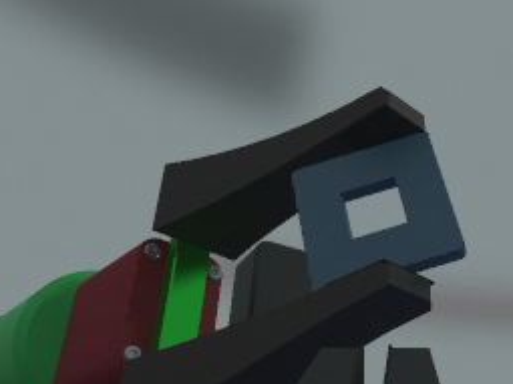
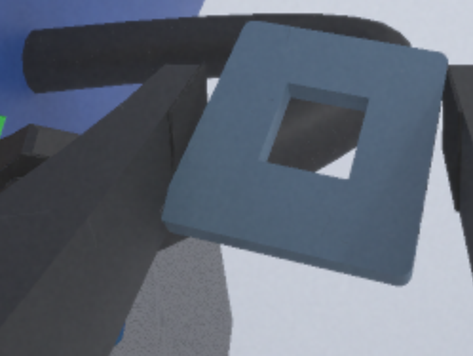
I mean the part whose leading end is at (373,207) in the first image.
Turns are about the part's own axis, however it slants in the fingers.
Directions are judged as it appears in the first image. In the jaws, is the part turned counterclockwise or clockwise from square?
counterclockwise
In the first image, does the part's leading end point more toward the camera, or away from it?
toward
